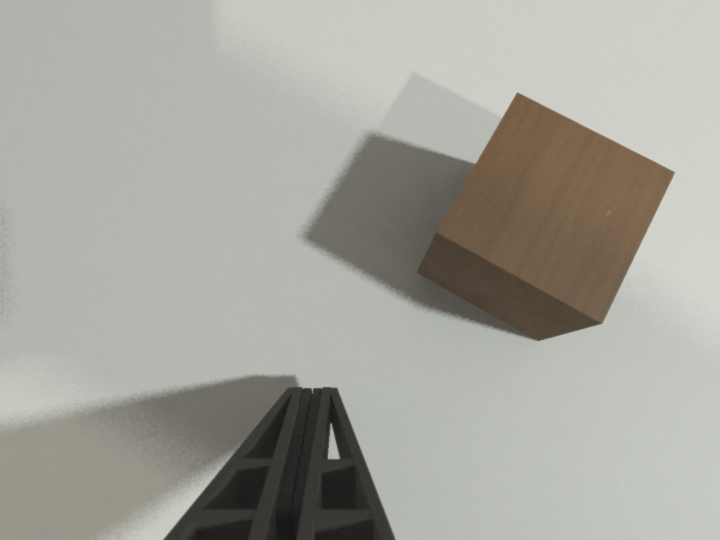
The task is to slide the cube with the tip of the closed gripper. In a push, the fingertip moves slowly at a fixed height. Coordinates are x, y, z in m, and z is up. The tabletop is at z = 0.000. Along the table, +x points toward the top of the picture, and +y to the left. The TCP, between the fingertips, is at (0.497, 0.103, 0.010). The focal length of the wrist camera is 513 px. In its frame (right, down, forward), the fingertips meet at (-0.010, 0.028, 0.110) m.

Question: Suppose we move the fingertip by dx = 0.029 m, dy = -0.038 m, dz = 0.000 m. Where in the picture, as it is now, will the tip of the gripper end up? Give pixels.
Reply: (482, 269)

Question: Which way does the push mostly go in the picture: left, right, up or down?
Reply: right

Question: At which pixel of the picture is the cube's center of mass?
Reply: (528, 229)

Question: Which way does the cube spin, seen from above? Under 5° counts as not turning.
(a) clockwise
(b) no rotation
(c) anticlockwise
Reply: b

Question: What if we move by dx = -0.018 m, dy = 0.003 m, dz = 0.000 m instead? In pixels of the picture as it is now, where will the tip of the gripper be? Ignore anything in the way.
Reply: (298, 491)
